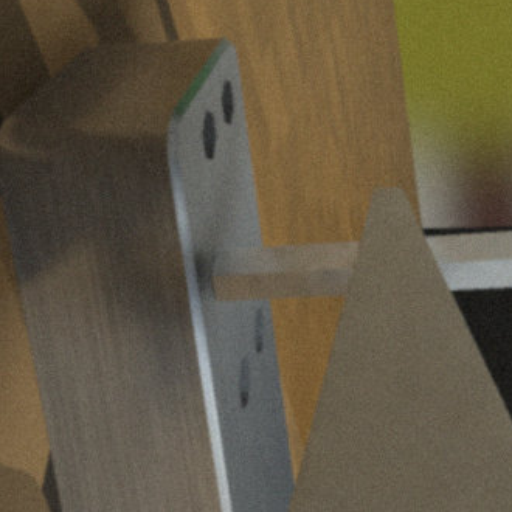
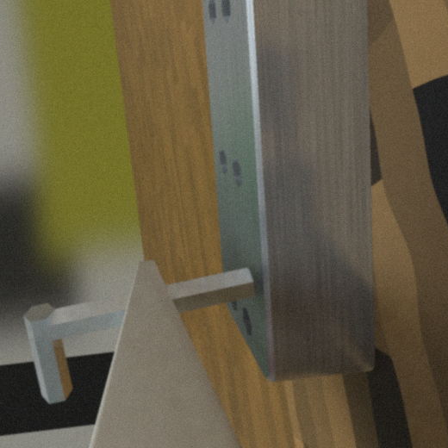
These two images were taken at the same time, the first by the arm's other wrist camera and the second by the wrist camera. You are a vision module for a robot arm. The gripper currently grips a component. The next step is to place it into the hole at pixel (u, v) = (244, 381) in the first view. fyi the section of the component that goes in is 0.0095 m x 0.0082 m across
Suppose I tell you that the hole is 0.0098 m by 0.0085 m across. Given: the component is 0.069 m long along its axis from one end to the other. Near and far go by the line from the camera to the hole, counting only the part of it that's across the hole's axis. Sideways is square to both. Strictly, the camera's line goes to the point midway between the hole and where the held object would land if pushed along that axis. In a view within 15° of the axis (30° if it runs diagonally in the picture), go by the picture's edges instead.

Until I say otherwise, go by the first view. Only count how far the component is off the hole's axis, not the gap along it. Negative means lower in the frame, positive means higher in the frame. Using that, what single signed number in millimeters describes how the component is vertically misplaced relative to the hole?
+17.8 mm

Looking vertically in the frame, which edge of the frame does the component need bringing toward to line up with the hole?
The bottom edge

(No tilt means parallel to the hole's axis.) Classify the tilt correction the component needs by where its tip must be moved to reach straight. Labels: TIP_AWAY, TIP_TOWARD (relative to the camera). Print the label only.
TIP_TOWARD

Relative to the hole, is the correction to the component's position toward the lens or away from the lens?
Away from the lens

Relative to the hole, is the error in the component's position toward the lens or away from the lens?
Toward the lens

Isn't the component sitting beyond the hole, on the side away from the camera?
No

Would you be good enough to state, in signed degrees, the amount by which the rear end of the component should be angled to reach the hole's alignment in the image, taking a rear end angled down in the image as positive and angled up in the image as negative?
+2°

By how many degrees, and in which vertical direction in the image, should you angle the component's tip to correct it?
2° up
